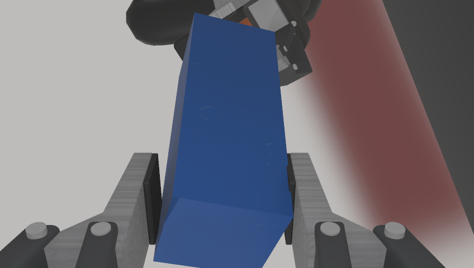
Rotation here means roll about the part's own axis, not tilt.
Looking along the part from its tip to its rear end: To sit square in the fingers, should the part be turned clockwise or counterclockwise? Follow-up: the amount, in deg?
16° clockwise
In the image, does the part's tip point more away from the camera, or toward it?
Away
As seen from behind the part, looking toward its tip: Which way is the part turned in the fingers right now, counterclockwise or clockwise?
Clockwise
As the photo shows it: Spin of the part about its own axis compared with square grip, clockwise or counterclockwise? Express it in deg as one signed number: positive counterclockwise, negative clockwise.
-16
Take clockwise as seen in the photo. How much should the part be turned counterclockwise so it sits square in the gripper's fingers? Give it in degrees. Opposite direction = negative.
16
